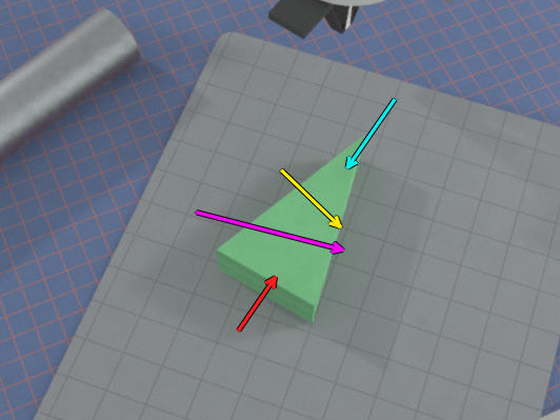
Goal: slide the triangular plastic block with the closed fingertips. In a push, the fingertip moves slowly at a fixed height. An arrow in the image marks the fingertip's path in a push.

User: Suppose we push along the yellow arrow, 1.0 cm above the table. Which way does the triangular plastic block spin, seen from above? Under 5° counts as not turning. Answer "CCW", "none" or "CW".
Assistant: CW
